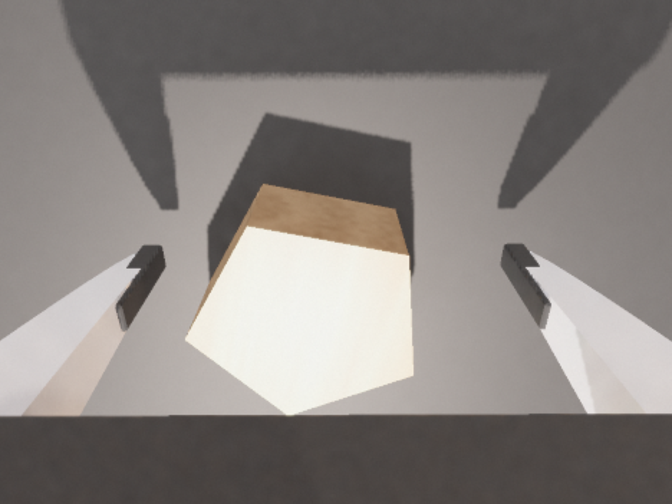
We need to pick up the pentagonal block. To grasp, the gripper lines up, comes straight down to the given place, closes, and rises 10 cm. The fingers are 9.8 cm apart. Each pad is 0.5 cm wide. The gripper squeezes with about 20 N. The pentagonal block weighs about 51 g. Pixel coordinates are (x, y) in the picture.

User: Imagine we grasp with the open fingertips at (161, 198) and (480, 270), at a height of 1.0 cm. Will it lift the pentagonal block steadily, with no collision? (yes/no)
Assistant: yes
